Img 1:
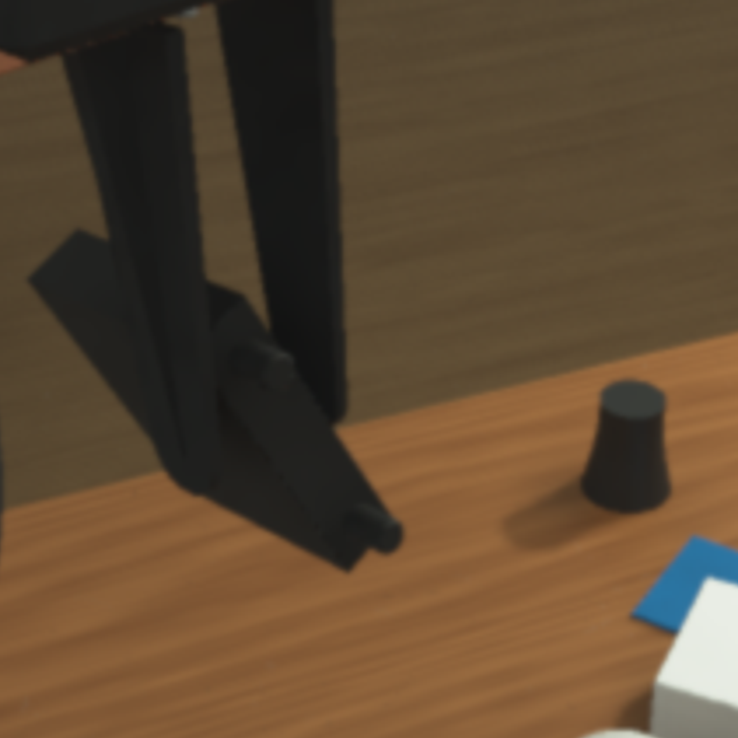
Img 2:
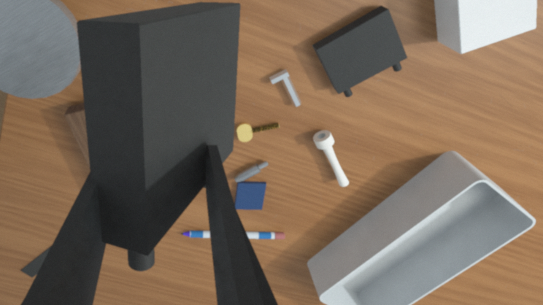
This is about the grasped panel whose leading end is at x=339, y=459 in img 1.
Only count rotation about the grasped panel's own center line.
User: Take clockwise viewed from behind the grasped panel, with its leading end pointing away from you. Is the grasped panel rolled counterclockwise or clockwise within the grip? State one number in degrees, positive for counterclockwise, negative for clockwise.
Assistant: -24.5
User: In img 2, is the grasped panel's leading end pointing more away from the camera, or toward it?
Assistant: away
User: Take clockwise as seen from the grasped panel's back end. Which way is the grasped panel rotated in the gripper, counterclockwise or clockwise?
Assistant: clockwise
